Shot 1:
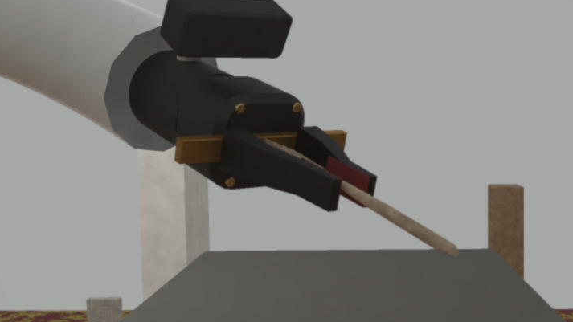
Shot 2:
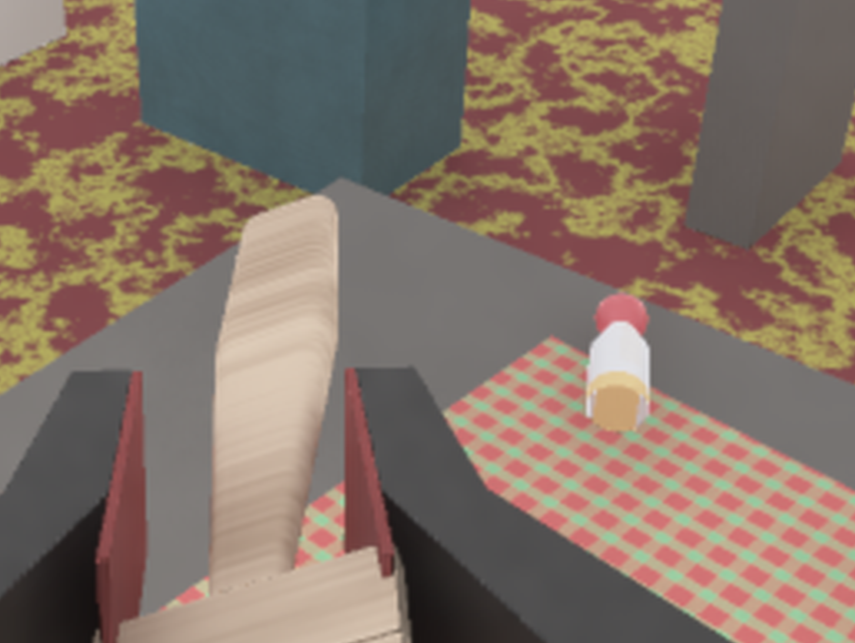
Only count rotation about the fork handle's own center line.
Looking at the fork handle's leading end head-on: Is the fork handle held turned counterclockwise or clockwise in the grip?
clockwise
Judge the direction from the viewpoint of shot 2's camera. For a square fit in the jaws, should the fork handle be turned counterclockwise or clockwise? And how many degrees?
clockwise, 19.6 deg
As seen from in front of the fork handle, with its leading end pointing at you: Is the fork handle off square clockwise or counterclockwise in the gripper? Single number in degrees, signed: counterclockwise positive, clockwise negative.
-19.6
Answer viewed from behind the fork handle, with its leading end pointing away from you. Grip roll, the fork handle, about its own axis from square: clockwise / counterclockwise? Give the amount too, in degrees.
counterclockwise, 19.6 deg
